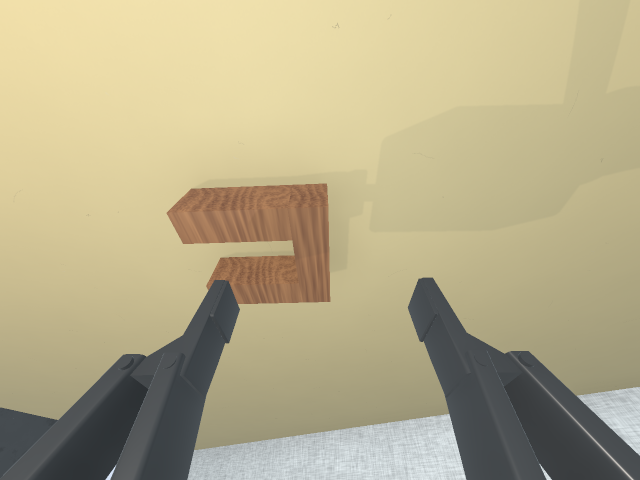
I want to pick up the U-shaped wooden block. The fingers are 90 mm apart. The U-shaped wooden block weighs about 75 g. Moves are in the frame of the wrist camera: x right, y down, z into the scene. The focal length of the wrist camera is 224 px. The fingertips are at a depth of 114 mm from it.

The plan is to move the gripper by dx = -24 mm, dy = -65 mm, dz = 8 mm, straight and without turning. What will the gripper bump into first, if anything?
The U-shaped wooden block

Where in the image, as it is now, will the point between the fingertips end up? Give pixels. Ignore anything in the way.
(279, 171)
